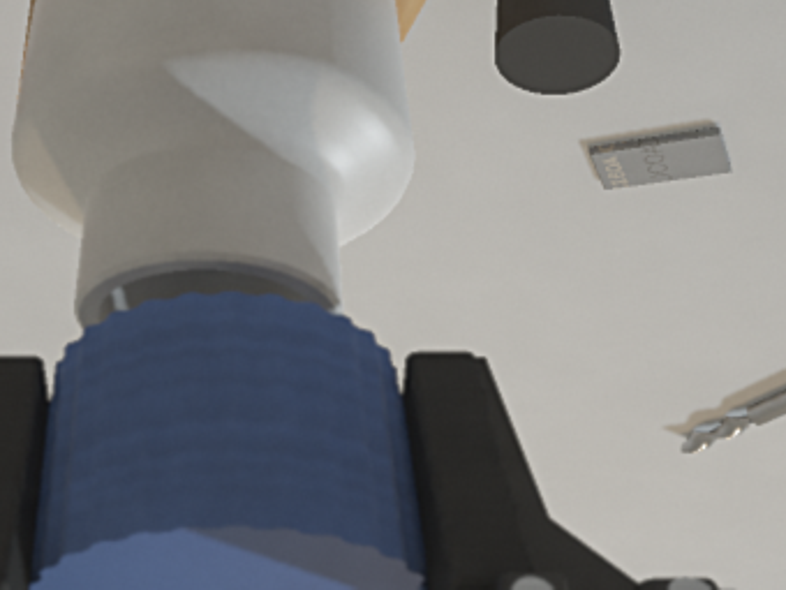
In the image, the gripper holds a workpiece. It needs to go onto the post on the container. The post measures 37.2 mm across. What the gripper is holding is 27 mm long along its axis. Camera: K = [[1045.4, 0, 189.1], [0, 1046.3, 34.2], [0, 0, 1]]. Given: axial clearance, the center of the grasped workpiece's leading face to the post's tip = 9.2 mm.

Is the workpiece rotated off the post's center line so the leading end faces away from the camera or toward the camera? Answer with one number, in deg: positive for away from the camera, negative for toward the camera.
6
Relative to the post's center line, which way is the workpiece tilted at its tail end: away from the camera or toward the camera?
Toward
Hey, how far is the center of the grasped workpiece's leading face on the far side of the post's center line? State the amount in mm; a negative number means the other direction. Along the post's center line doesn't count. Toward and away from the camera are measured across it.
-0.8
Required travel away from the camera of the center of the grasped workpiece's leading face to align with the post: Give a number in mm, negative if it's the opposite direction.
0.8
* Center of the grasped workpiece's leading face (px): [224, 386]
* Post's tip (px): [207, 322]
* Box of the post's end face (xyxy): [78, 260, 337, 374]
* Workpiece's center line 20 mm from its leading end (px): [227, 545]
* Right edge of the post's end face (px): [337, 325]
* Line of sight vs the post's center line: 65 degrees
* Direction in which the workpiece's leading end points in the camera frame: [0.01, -0.69, 0.73]
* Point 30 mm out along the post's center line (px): [202, 559]
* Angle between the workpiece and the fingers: 11 degrees
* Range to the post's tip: 14.9 cm
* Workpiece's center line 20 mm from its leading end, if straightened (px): [223, 551]
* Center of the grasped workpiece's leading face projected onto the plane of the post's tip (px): [225, 320]
